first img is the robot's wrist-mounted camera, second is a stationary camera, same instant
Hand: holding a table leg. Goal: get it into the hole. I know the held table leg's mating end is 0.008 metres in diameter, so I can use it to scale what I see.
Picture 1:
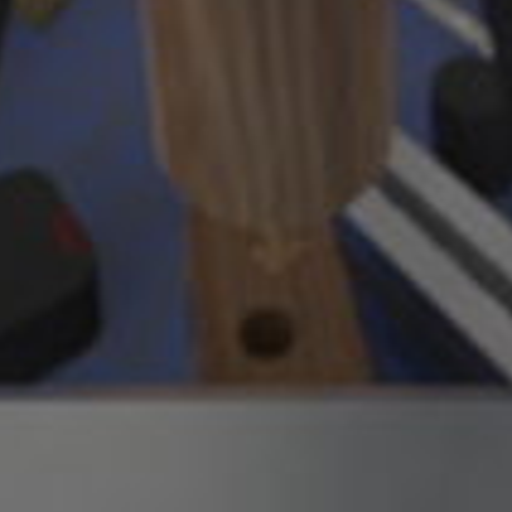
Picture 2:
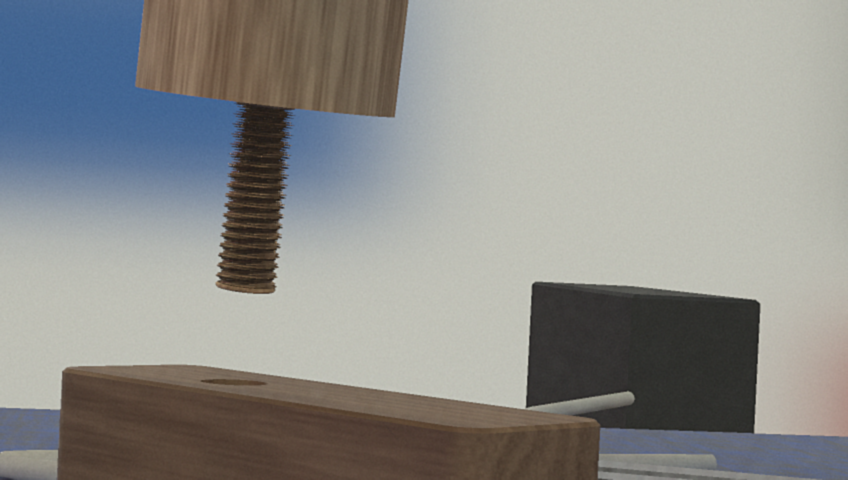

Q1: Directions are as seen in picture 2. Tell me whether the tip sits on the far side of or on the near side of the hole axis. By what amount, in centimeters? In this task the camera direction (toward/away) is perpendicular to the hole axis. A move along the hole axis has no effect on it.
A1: Far side, 0.40 cm
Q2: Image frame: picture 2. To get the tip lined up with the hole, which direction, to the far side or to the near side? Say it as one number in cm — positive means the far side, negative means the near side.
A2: -0.40
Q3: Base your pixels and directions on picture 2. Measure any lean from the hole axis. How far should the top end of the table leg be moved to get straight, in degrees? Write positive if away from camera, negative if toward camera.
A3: +6.2°
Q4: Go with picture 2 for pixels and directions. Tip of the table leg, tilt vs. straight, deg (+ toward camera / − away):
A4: -6.2°
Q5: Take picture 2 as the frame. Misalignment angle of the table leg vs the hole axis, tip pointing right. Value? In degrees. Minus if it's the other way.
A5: -3.4
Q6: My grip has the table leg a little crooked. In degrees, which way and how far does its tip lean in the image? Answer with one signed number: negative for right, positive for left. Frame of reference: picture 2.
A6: 3.4°
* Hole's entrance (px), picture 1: [267, 332]
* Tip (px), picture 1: [281, 246]
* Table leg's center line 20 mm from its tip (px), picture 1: [275, 140]
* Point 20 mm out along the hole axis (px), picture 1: [260, 214]
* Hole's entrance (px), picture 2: [234, 382]
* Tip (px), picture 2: [245, 289]
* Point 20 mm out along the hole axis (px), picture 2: [242, 222]
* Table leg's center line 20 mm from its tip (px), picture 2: [262, 132]
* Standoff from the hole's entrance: 1.16 cm
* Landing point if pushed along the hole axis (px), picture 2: [240, 379]
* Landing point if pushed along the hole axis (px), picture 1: [285, 313]
